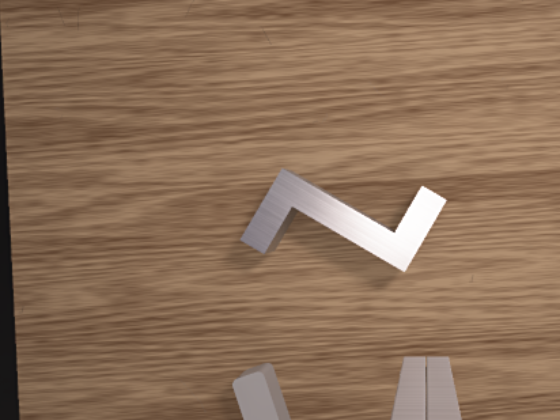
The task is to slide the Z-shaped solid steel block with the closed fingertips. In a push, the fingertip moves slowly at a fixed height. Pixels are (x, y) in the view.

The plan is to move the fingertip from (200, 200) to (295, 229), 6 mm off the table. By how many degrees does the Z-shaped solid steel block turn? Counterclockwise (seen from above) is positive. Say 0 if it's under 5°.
10
